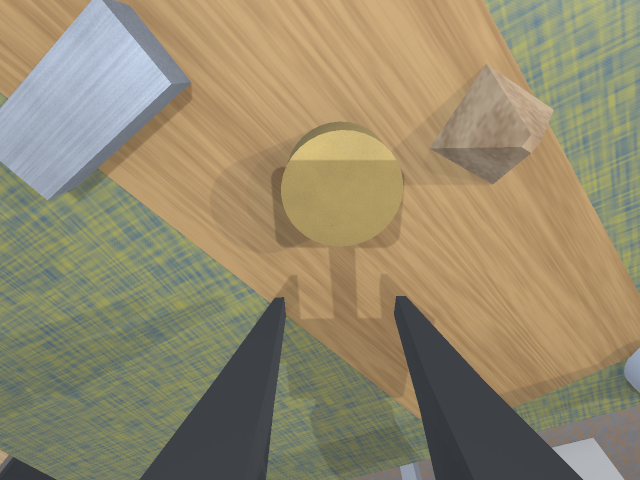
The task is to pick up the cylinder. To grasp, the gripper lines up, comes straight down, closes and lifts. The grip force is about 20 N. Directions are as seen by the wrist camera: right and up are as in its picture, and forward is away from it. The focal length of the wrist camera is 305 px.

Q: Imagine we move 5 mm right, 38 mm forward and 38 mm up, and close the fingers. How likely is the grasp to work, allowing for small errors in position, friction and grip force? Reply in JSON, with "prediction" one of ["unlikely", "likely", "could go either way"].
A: {"prediction": "unlikely"}

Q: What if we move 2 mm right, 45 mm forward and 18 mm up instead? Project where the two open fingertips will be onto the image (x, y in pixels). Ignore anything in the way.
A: [295, 266] and [381, 264]
